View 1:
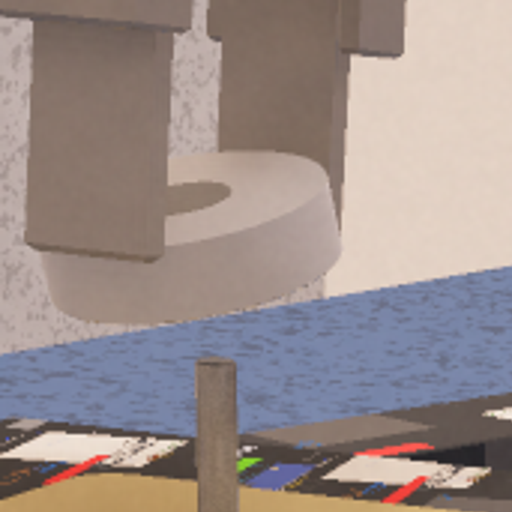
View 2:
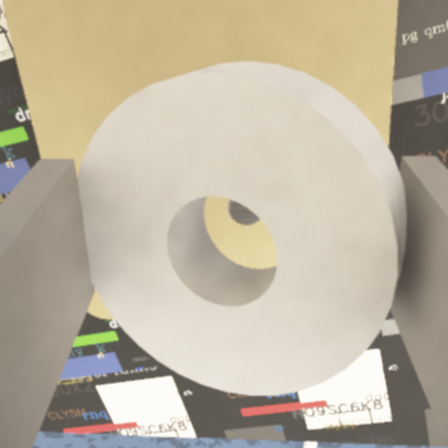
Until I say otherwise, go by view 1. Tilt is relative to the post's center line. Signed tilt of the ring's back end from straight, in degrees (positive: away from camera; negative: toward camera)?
-10°
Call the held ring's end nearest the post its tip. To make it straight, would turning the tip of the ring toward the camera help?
Yes
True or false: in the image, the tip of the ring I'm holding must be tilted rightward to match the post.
False
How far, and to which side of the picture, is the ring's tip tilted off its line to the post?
11° to the right
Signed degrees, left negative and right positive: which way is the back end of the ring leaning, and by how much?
-11°
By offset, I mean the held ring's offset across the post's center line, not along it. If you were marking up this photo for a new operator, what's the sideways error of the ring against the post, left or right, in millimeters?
Left, 2.5 mm
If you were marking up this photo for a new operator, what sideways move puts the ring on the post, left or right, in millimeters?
Right, 2.5 mm
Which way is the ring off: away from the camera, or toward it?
away
